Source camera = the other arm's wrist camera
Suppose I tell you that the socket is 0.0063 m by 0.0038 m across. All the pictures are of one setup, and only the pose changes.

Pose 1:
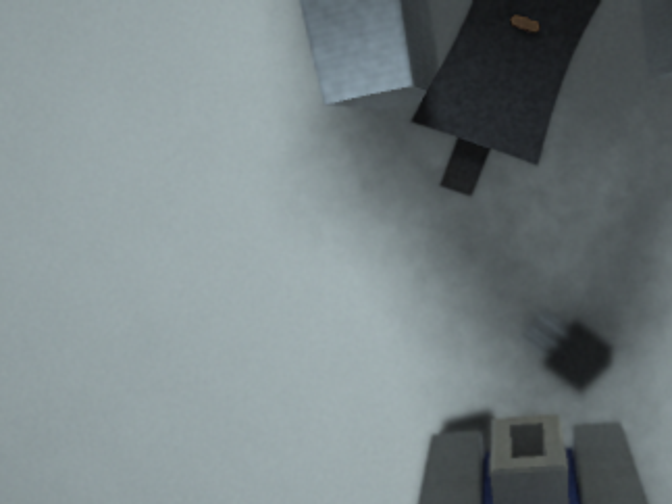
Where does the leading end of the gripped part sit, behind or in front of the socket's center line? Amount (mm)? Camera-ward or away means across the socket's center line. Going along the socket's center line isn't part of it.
behind, 1.7 mm

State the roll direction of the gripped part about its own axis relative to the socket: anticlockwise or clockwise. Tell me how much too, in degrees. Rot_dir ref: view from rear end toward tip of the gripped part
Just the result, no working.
anticlockwise, 1 deg

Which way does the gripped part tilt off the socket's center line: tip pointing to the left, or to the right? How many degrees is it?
left, 25 deg

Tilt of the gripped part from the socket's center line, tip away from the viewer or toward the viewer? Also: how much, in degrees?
toward, 3 deg

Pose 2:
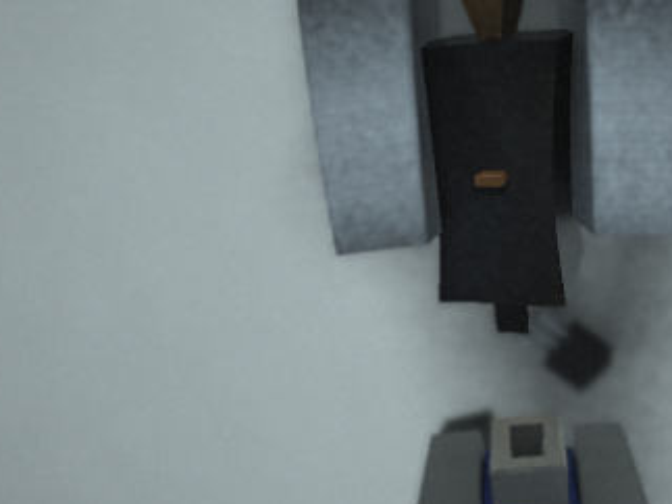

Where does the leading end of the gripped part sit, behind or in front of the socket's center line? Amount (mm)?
in front, 1.5 mm

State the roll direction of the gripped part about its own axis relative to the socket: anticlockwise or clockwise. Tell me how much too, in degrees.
clockwise, 14 deg

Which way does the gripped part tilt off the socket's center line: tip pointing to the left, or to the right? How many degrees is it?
right, 1 deg

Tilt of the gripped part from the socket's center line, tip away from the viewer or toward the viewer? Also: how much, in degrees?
away, 6 deg

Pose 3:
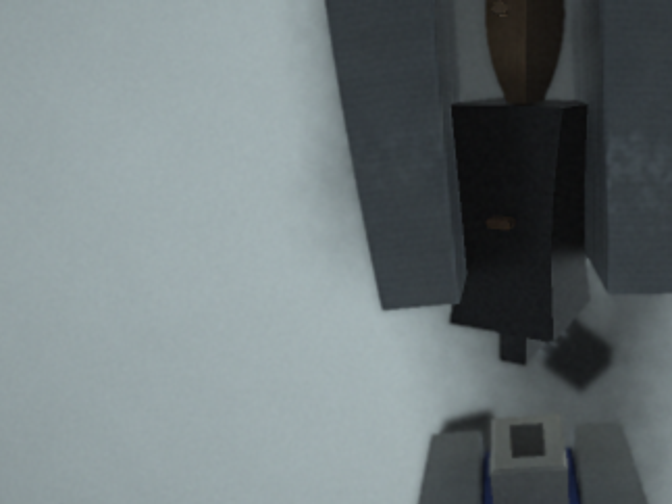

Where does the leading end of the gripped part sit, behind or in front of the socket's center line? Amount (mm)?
behind, 3.3 mm

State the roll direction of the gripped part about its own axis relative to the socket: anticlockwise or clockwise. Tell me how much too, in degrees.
clockwise, 24 deg

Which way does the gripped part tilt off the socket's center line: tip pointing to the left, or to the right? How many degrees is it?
left, 4 deg

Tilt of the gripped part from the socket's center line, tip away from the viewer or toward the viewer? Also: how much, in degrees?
0 deg

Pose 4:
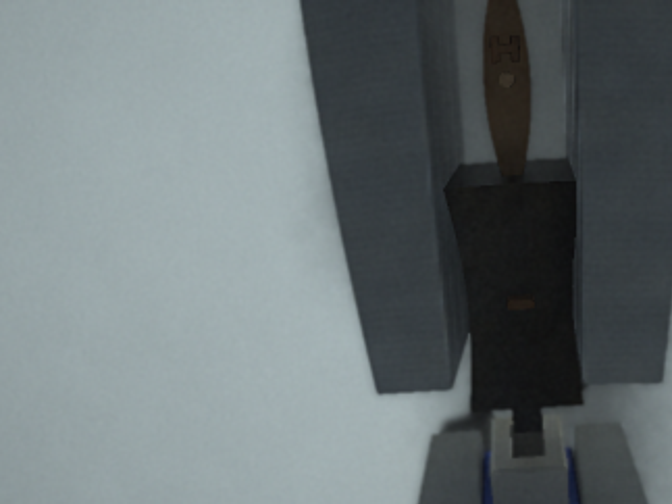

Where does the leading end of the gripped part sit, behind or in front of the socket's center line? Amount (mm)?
in front, 0.2 mm

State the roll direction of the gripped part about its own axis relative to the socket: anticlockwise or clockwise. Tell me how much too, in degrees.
0 deg

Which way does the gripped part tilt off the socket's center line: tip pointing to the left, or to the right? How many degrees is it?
0 deg

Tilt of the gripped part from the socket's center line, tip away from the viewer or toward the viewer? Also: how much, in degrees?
0 deg

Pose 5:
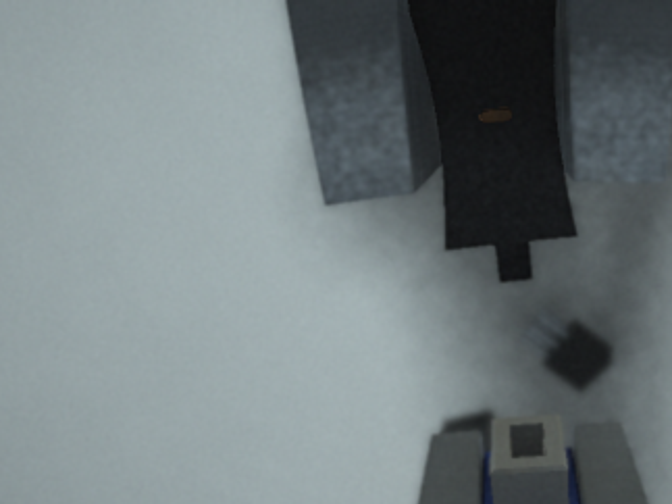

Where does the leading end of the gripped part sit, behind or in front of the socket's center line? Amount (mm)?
behind, 0.1 mm

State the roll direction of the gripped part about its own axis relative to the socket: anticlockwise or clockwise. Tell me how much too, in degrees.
0 deg

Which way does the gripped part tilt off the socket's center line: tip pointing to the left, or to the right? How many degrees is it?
right, 3 deg

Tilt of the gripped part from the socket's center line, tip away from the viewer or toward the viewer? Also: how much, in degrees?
away, 3 deg

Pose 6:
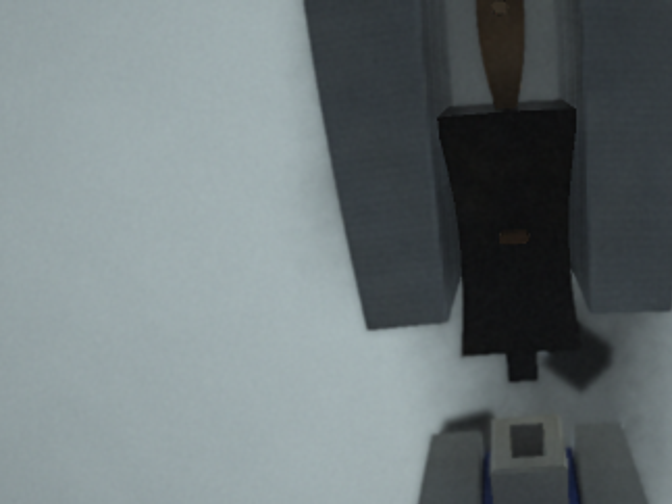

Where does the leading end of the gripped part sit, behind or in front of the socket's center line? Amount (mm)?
0.0 mm

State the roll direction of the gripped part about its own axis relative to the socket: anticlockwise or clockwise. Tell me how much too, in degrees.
0 deg

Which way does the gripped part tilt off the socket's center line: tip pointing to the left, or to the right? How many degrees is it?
0 deg

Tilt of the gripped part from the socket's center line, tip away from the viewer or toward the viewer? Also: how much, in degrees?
0 deg

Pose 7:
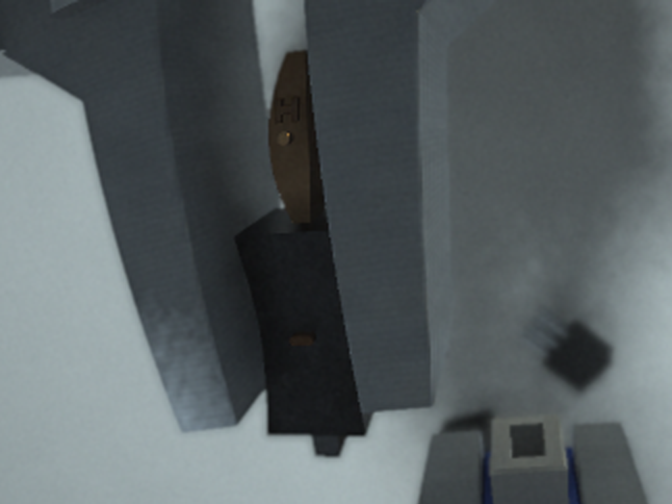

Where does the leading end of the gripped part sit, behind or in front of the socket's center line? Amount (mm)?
behind, 5.7 mm

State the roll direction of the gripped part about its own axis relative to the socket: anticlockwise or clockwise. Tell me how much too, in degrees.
0 deg

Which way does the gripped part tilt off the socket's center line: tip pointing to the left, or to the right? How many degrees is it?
left, 7 deg

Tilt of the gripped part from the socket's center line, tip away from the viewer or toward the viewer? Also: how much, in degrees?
toward, 1 deg

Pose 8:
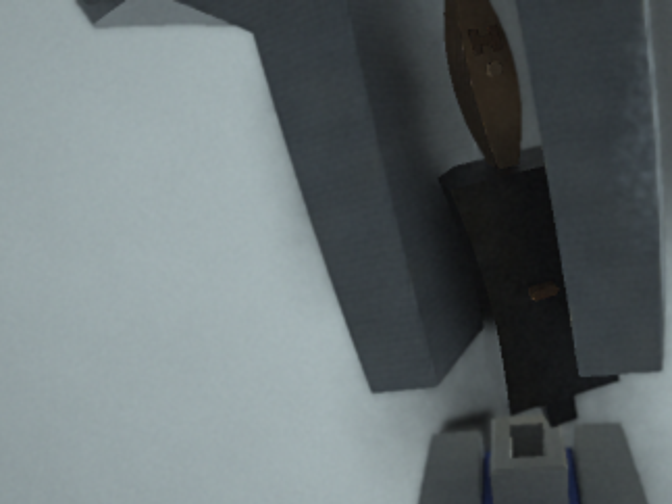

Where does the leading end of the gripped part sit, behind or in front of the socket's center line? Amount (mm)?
in front, 0.8 mm

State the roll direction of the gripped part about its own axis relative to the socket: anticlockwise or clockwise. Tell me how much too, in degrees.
anticlockwise, 13 deg

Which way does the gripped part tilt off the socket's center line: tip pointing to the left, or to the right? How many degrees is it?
right, 9 deg

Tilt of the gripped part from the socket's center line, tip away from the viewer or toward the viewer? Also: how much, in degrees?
0 deg
